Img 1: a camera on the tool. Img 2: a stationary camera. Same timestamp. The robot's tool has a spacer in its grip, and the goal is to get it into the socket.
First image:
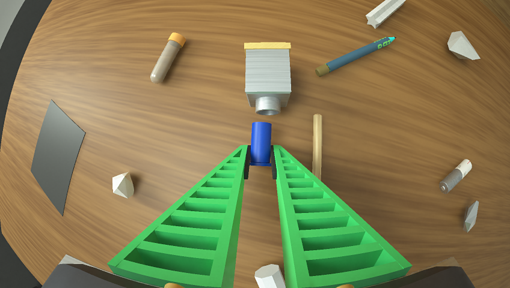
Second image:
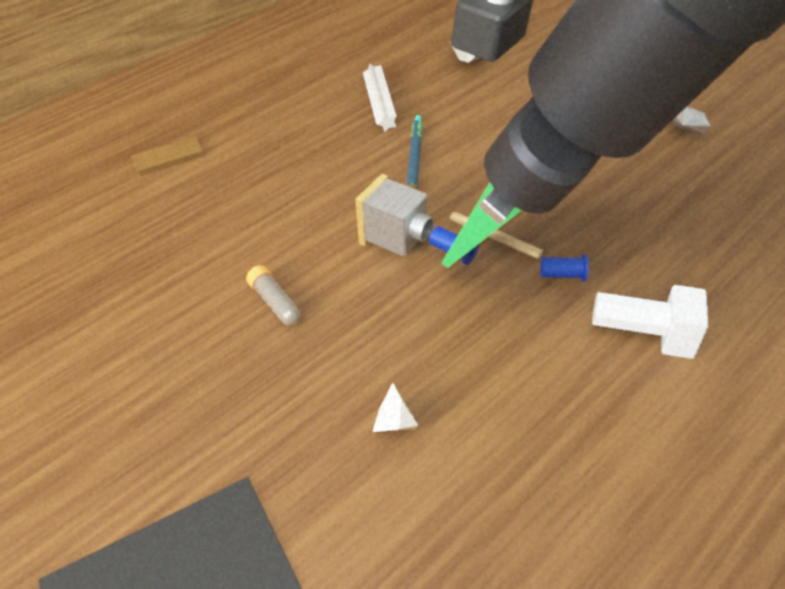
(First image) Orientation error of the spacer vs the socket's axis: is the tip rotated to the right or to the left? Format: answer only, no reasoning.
right
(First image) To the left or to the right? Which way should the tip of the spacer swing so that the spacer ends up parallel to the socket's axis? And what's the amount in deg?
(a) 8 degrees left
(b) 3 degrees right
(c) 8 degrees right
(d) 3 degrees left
d
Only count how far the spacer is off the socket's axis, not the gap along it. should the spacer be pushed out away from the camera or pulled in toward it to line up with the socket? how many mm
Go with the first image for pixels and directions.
pushed out away from the camera, 1.8 mm
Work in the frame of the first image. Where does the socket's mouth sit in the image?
(268, 112)
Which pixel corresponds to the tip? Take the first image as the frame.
(261, 123)
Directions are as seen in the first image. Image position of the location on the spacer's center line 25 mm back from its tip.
(260, 161)
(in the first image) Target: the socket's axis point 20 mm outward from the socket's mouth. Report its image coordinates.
(268, 141)
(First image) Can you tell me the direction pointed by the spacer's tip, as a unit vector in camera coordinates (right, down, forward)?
[0.05, -0.99, 0.09]
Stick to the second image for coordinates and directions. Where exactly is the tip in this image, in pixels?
(434, 235)
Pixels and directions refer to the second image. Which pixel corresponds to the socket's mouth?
(427, 229)
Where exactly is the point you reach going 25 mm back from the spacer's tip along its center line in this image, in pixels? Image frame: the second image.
(467, 250)
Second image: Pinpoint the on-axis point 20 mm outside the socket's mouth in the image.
(453, 240)
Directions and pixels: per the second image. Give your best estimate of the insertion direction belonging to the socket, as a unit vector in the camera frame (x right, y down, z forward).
[-0.84, -0.38, 0.39]
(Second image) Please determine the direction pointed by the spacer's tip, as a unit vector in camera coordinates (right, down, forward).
[-0.81, -0.41, 0.42]
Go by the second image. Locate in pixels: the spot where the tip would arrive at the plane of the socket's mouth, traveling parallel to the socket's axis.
(424, 231)
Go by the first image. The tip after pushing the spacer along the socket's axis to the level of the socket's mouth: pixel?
(261, 112)
